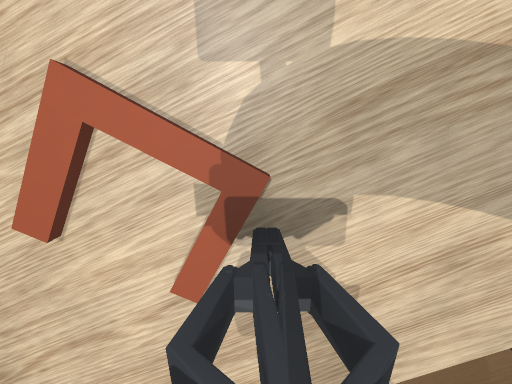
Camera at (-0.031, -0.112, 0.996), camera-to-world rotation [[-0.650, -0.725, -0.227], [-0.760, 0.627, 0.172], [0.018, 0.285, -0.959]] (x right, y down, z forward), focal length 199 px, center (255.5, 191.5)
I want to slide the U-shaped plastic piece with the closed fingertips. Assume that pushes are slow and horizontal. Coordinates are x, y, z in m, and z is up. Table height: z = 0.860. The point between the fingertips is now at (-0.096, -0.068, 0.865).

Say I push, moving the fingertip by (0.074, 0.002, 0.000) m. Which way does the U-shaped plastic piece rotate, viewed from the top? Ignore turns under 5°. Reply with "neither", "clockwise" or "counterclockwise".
counterclockwise

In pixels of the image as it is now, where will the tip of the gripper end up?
(192, 169)
